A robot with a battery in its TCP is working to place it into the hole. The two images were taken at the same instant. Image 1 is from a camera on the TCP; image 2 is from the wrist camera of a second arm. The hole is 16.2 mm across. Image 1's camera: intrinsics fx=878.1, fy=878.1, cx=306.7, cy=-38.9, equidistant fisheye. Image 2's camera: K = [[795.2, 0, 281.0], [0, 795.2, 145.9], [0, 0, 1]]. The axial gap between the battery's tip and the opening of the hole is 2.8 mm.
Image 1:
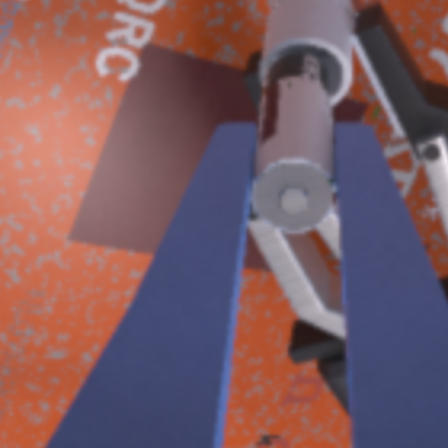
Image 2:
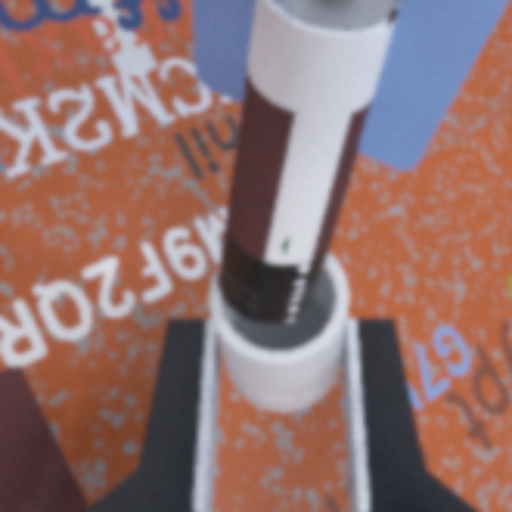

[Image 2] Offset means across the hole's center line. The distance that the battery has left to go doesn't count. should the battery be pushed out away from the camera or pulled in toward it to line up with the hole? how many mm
pulled in toward the camera, 0.8 mm
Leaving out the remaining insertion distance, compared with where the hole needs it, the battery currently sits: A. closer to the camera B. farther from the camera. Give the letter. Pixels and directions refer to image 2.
B
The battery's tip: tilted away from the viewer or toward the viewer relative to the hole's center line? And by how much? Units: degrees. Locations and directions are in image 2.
Toward, 11.6°
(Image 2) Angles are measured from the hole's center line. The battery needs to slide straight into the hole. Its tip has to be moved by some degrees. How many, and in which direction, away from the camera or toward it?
11.6 degrees, away from the camera.
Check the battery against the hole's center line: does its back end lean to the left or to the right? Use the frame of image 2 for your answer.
Right
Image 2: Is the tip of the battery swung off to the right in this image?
No.
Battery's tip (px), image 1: (296, 83)
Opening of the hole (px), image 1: (305, 75)
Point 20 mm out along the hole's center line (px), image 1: (300, 134)
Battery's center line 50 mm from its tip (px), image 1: (293, 197)
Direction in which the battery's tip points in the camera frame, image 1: [0.00, -0.25, 0.97]
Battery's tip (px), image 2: (267, 283)
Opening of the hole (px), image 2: (279, 294)
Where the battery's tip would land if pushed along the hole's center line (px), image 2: (267, 290)
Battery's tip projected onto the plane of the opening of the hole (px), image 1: (297, 75)
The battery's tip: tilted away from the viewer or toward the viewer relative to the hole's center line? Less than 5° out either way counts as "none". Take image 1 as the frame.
Away
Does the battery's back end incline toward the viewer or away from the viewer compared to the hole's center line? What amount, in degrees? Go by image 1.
Toward, 15.5°
